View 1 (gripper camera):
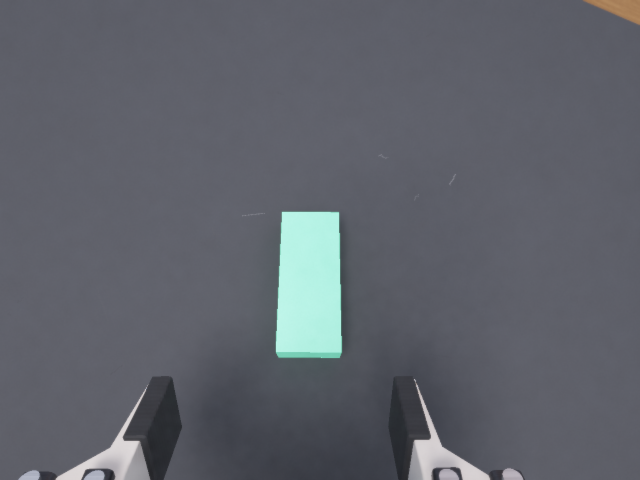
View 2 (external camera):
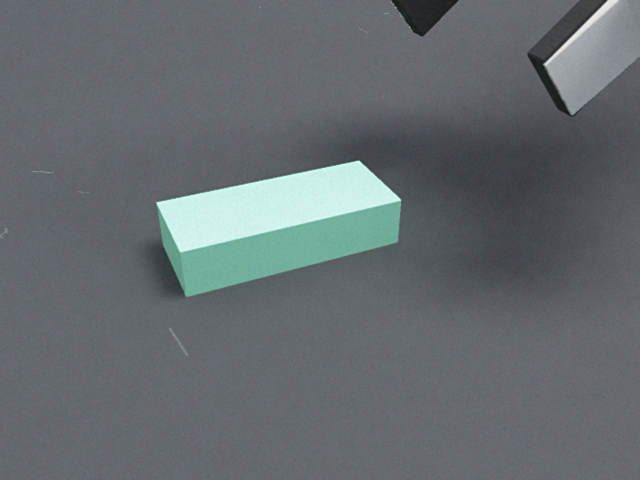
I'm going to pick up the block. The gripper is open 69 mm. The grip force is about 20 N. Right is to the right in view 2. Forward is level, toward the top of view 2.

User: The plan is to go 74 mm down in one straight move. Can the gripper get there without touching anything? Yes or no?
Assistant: No
